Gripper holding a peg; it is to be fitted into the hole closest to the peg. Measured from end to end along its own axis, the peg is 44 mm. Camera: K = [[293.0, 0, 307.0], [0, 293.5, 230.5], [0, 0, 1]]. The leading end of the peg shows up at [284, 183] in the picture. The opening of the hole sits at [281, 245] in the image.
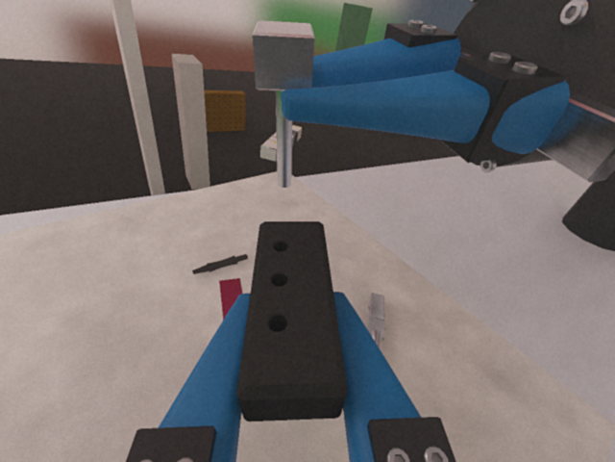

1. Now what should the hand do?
Swing the peg's back end 6° to the far side, pivoting on its tip. Shift the peg 1.9 mm left and 3.8 mm to the near side. Then guide it straight in.
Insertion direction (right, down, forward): [-0.03, 0.78, 0.62]
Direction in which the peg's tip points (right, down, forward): [-0.05, 0.71, 0.70]
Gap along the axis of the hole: 24.8 mm
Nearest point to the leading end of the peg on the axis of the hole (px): [279, 189]
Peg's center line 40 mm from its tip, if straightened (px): [281, 45]
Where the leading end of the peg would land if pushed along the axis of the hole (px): [285, 239]
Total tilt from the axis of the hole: 6°
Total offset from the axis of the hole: 4.2 mm
